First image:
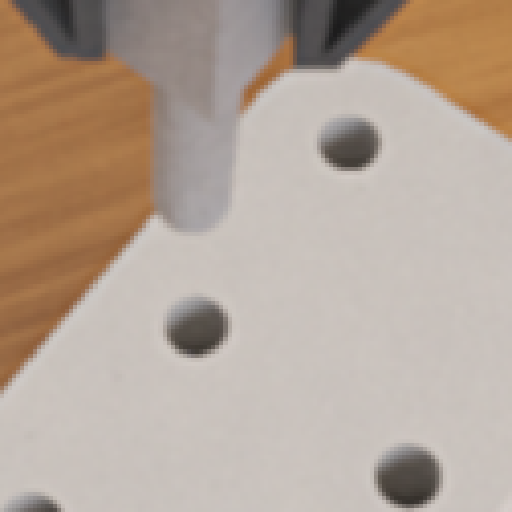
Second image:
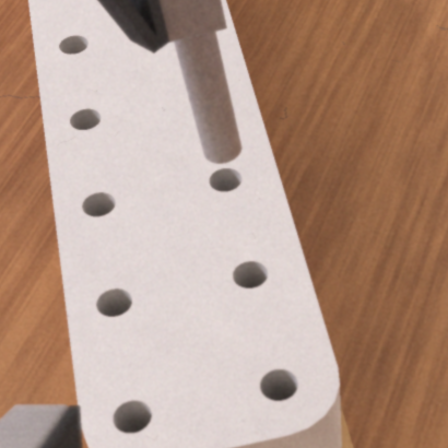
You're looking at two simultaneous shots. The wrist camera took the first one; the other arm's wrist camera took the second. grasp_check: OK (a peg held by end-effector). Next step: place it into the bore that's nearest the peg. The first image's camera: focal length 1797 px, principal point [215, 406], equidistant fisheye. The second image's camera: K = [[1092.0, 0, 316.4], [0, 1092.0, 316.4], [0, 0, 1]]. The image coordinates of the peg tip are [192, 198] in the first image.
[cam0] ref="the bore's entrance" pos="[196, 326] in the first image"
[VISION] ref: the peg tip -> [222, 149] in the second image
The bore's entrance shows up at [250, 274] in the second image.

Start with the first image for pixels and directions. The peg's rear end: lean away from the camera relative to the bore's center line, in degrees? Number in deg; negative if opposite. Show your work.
If it were straight, the peg would be seen about 27° from end-on
It's seen about 24° from end-on
Its rear end leans 27 - 24 = 3° closer to the camera, so its tip points farther from the camera
=> -3

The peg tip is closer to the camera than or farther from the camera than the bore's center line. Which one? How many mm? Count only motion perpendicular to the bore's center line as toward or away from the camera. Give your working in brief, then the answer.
The first image: tip at [192, 198], bore at [196, 326]
The second image: tip at [222, 149], bore at [250, 274]
Let g be the gap along the axis, d the offset away from the first image's camera, and s the offset to the right in the first image
s ≈ 0.6 mm
In the first image it looks 10.3 mm out along the axis: 0.39 g + 0.92 d = 10.3
In the second image it looks 20.7 mm out along the axis: 0.64 g - 0.52 d - 0.56 s = 20.7
Solving: g = 31.2 mm, d = -2.0 mm
=> Closer, 2.0 mm

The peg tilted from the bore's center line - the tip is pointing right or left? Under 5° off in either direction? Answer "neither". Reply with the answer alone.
neither

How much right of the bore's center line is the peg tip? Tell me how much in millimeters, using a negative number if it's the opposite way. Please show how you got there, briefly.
Tip at [192, 198], bore at [196, 326]
Gap along the axis ≈ 31.2 mm
Pushed straight in, it lands at [203, 343]
Its miss has a component of 5.9 px right
Scale that way ≈ 10.32 px/mm
Offset = 5.9 / 10.32 = 0.6 mm
=> 0.6
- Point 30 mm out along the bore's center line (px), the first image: [184, 185]
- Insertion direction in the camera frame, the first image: [0.02, 0.34, 0.94]
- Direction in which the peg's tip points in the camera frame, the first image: [-0.03, 0.30, 0.95]
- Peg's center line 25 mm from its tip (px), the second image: [192, 25]
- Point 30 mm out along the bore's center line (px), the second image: [234, 157]
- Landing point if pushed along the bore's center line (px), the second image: [240, 272]

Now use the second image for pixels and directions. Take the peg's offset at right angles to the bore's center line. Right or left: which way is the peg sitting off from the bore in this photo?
left

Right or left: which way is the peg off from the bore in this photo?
It's off to the left.
